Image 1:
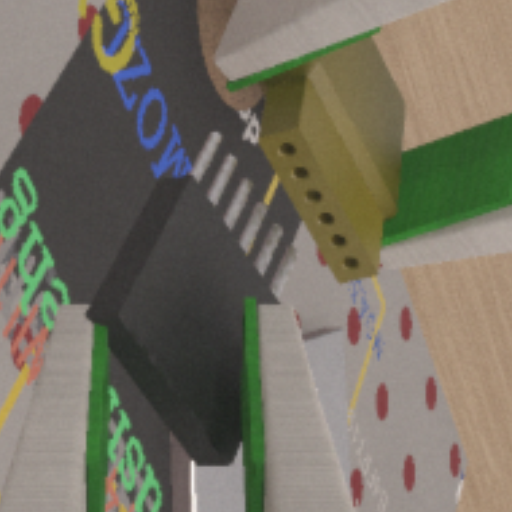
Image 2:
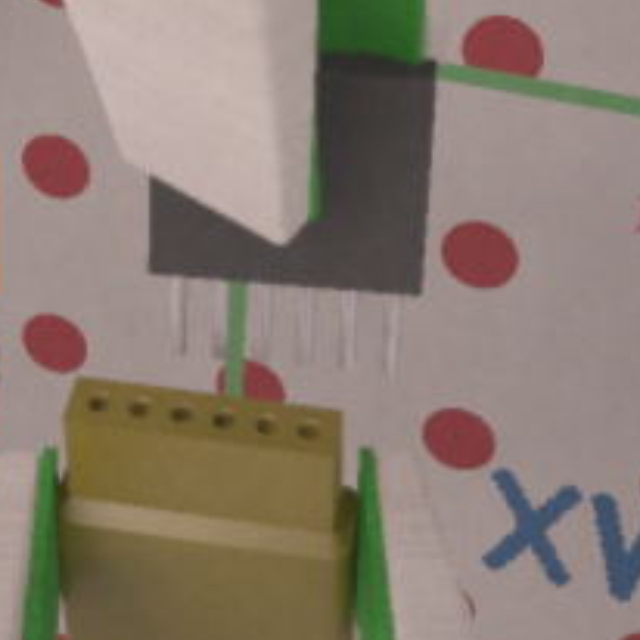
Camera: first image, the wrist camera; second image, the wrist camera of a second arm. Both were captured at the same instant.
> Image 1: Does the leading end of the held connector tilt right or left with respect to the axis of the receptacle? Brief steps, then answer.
Leading end at [254, 194]
20 mm back along its center line: [186, 335]
If it were straight, that would be at [228, 330]
The difference has a component of 41.4 px left
At about 9.94 px/mm, that's 41.4 / 9.94 = 4.2 mm
Its back end leans asin(4.2 / 20) = 12° that way, so its leading end points right
Answer: Right
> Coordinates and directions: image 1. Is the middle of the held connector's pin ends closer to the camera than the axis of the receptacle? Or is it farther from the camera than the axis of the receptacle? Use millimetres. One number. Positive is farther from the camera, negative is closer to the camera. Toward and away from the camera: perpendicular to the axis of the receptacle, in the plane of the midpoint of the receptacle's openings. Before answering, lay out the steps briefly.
Image 1: leading end at [254, 194], receptacle at [319, 208]
Image 2: leading end at [282, 361], receptacle at [202, 415]
Let g be the gap along the axis, d the offset away from image 1's camera, and s the offset to the right in image 1
s ≈ -7.3 mm
In image 1 it looks -0.3 mm out along the axis: 0.68 g + 0.73 d + 0.02 s = -0.3
In image 2 it looks 6.8 mm across the axis (right is positive): -0.71 d - 0.7 s = 6.8
Solving: g = 2.3 mm, d = -2.4 mm
Answer: -2.4
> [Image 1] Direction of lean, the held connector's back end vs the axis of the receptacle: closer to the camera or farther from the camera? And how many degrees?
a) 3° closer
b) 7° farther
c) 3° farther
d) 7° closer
b
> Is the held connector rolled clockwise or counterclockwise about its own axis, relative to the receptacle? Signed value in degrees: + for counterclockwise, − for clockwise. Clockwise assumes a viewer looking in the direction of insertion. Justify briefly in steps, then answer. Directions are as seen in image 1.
Across its leading end, its midline runs from [214, 133] to [294, 253]
Matched to the receptacle, that would run from [219, 132] to [289, 254]
So it's rolled about 4° counterclockwise
Answer: 4
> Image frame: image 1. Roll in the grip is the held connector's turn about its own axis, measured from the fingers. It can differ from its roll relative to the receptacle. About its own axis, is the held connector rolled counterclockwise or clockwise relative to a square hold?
Counterclockwise
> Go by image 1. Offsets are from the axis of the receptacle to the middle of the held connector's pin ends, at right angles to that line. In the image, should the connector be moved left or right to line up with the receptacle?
Right
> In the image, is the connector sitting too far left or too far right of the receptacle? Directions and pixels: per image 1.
Left
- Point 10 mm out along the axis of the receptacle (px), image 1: [309, 272]
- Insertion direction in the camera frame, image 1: [0.17, -0.50, 0.85]
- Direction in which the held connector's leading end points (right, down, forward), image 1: [0.38, -0.56, 0.74]
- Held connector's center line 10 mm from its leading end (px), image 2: [287, 254]
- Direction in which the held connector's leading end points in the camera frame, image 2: [-0.02, 0.94, 0.34]
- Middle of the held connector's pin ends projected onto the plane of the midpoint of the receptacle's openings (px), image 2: [282, 380]
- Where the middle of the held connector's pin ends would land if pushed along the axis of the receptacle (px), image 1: [257, 180]
